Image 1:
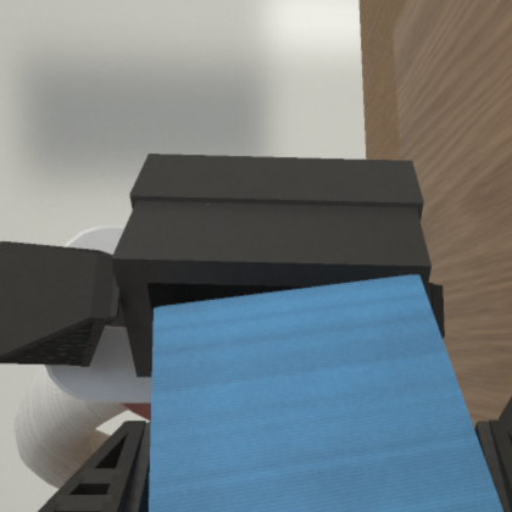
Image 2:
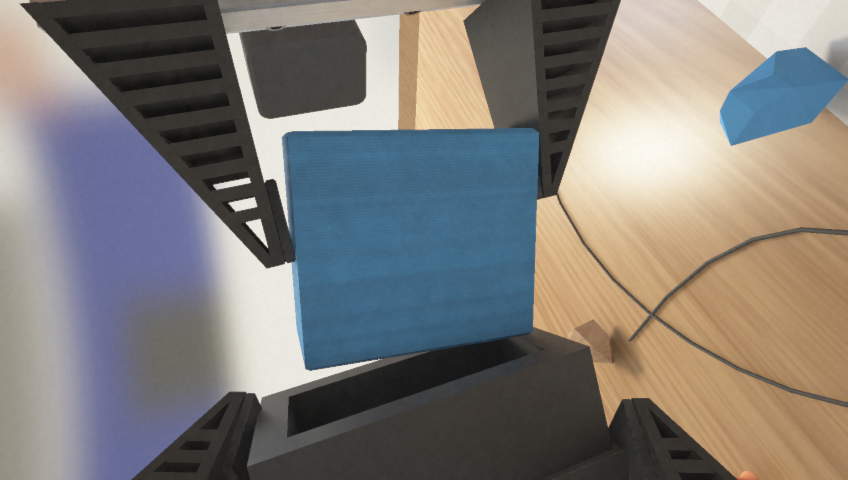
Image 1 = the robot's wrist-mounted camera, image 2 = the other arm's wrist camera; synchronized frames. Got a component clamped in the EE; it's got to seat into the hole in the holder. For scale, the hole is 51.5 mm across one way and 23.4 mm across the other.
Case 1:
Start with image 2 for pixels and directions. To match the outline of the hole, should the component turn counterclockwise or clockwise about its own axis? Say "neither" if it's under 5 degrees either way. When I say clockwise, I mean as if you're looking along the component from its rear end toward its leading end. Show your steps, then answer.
Across its leading end, its midline runs from x=305, y=350 to x=505, y=319
Matched to the hole, that would run from x=305, y=348 to x=507, y=321
So it's rolled about 2° counterclockwise
So: neither
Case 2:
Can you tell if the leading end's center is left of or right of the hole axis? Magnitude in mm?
Right, 2.4 mm
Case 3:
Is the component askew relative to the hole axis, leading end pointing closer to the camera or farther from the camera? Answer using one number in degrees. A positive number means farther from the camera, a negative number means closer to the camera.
10
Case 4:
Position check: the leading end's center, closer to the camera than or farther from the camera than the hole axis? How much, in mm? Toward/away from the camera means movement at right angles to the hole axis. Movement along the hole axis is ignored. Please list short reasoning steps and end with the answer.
Image 2: leading end at x=412, y=334, hole at x=410, y=374
Image 1: leading end at x=290, y=318, hole at x=272, y=326
Let g be the gap along the axis, d the offset away from image 2's camera, and s the offset to the right in image 2
s ≈ 2.4 mm
In image 2 it looks 8.5 mm out along the axis: 0.95 g + 0.31 d = 8.5
In image 1 it looks -1.6 mm out along the axis: 0.72 g - 0.69 d + 0.08 s = -1.6
Solving: g = 6.0 mm, d = 8.9 mm
So: Farther, 8.9 mm
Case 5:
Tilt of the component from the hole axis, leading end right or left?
Left
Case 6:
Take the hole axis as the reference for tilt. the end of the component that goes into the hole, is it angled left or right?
left
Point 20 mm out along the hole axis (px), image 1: x=266, y=402
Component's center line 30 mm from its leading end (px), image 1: x=314, y=470
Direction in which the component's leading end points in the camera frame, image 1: [-0.16, -0.73, 0.67]
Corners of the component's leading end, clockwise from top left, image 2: x=301, y=333, x=487, y=306, x=526, y=335, x=310, y=370
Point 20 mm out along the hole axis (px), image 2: x=388, y=282
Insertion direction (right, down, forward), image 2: [0.24, 0.97, 0.06]
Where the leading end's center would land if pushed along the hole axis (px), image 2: x=418, y=359
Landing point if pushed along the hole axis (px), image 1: x=291, y=298
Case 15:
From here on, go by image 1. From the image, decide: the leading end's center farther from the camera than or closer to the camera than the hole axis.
Closer
